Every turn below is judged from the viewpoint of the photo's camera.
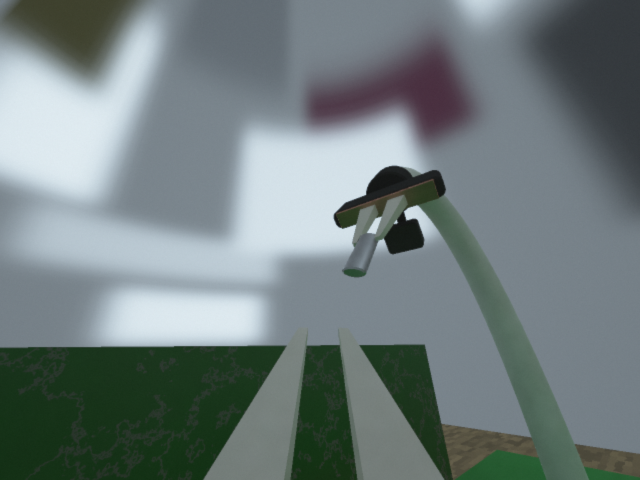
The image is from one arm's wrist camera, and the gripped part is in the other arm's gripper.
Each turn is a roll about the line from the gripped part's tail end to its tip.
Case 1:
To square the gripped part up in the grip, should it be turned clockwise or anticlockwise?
Anticlockwise
